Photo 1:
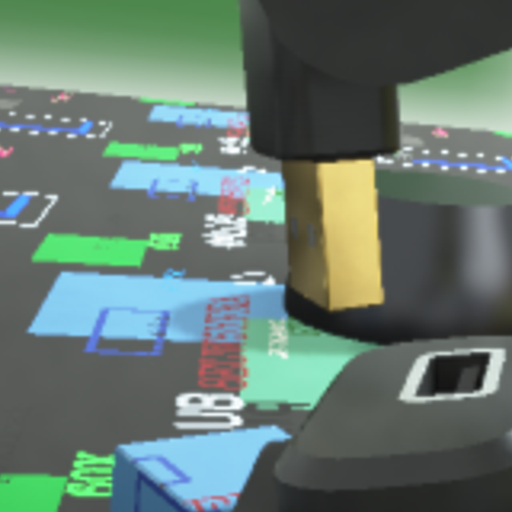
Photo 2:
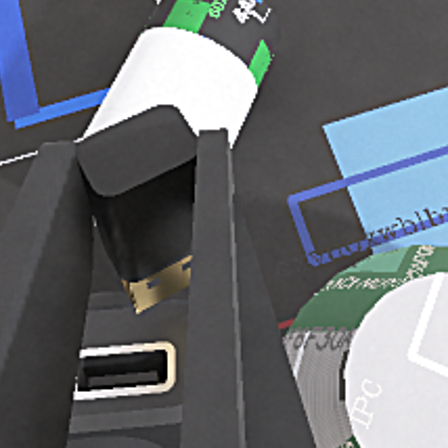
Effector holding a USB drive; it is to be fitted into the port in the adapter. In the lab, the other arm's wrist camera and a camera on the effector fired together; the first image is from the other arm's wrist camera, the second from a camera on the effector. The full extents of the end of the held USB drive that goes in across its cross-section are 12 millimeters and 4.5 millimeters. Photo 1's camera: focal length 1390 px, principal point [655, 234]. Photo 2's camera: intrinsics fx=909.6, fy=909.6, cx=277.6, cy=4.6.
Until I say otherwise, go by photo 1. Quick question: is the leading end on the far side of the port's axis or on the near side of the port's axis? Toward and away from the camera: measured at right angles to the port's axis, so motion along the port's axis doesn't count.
far side
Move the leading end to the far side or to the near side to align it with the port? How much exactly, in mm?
near side, 9 mm
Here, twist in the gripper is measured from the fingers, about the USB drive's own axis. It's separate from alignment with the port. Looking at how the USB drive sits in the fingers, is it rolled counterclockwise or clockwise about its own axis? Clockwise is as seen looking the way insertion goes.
counterclockwise
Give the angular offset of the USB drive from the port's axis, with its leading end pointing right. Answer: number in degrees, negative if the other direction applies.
-2
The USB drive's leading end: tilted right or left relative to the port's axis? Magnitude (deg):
left, 2°
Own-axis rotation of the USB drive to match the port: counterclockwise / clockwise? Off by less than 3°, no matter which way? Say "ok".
clockwise
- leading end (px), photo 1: [335, 297]
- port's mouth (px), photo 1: [454, 373]
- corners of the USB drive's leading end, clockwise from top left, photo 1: [289, 288], [341, 282], [383, 305], [328, 313]
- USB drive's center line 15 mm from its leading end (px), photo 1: [322, 115]
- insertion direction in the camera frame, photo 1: [0.07, 0.98, 0.16]
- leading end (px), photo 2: [168, 281]
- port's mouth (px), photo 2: [122, 370]
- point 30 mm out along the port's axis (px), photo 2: [84, 253]
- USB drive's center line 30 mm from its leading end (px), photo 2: [140, 160]
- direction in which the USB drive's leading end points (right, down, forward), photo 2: [0.03, 0.71, 0.71]
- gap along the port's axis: 6 mm
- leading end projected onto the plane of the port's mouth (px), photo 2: [173, 301]
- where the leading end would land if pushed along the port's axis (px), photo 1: [342, 362]
